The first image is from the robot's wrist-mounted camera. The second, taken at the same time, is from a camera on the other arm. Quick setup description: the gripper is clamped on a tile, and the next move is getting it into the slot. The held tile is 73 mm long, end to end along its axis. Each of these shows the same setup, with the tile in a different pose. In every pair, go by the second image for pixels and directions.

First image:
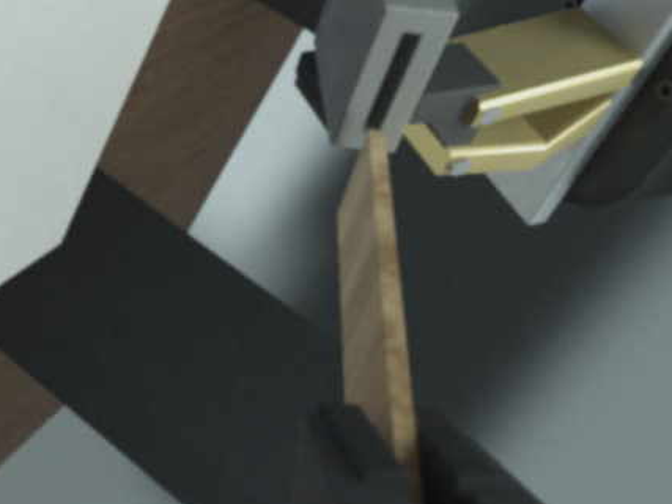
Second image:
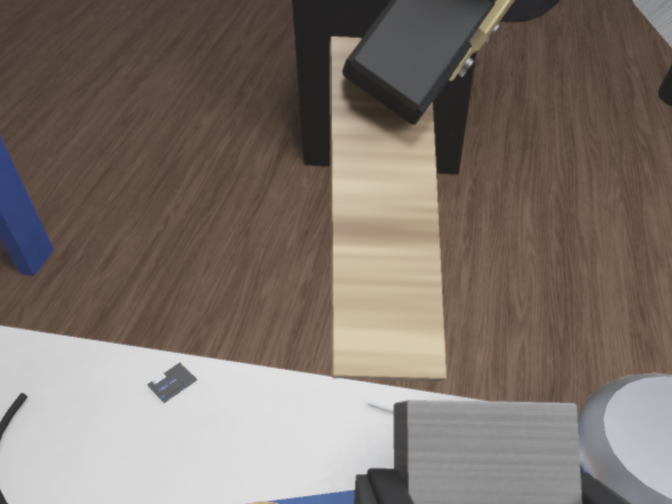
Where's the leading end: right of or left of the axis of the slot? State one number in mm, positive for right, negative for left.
-16.5

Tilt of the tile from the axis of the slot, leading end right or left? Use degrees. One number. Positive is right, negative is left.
1

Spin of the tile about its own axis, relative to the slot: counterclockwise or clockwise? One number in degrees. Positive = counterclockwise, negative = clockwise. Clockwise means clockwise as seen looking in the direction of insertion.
2
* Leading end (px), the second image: [388, 378]
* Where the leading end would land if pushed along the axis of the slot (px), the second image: [388, 400]
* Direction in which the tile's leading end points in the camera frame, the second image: [-0.02, 0.97, -0.23]

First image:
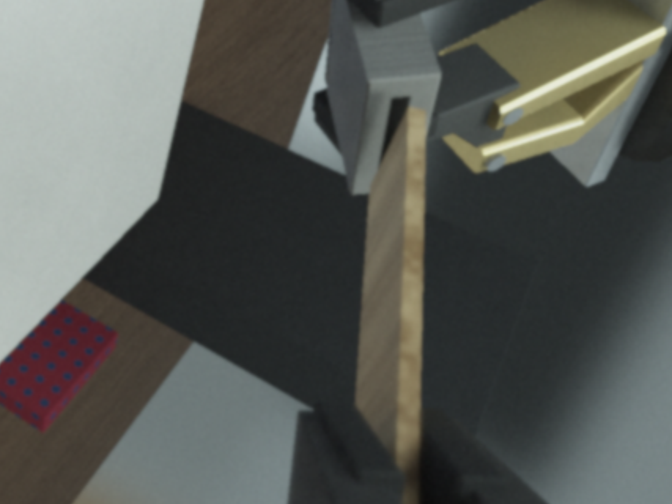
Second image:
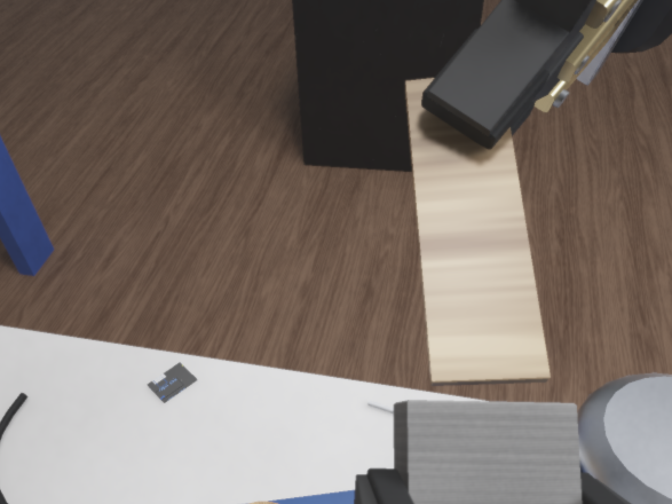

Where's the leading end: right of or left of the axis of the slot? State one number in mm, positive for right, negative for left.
1.7

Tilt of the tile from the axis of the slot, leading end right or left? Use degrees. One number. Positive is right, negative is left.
5

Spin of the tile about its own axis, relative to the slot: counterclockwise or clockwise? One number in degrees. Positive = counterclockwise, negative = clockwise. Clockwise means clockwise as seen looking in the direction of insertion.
-10
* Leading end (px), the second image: [489, 382]
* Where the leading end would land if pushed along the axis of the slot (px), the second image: [489, 403]
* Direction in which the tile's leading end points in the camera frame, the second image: [-0.02, 0.93, -0.36]
